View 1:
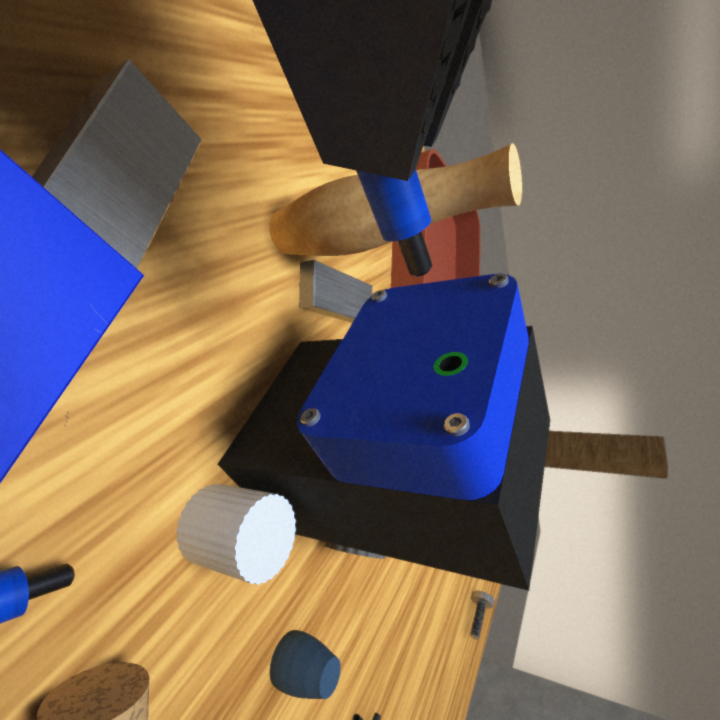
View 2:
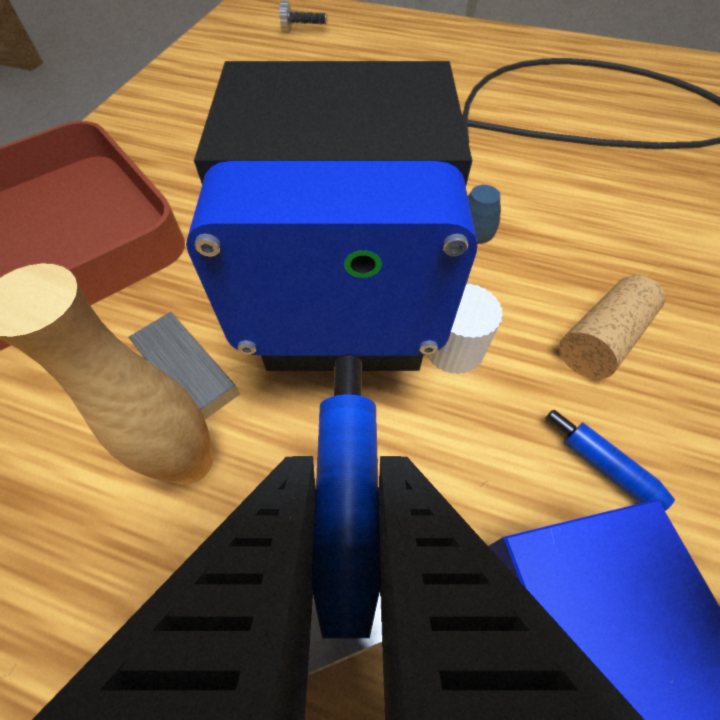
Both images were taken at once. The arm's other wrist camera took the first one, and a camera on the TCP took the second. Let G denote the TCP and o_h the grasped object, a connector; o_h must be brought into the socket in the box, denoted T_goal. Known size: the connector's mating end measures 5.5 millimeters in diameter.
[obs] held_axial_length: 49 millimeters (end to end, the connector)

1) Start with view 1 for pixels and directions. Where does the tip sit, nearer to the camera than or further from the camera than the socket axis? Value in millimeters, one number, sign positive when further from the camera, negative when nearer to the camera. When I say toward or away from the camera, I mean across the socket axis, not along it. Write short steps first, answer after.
View 1: tip at (421, 271), socket at (450, 363)
View 2: tip at (348, 359), socket at (362, 264)
Let g be the gap along the axis, d the offset away from view 1's camera, and s the offset to the right in view 1
s ≈ 0.8 mm
In view 1 it looks 21.8 mm out along the axis: 0.77 g + 0.64 d = 21.8
In view 2 it looks -3.2 mm across the axis (right is positive): -0.91 d - 0.42 s = -3.2
Solving: g = 25.7 mm, d = 3.1 mm
So: 3.1
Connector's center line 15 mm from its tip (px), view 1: (400, 210)
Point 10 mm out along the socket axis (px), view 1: (439, 333)
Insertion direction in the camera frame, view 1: [0.39, 0.72, 0.58]
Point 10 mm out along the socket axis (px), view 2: (363, 297)
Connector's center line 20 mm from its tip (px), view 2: (347, 452)
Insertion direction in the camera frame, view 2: [0.00, -0.86, 0.51]
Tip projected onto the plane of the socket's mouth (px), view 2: (349, 266)
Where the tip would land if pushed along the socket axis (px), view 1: (451, 355)
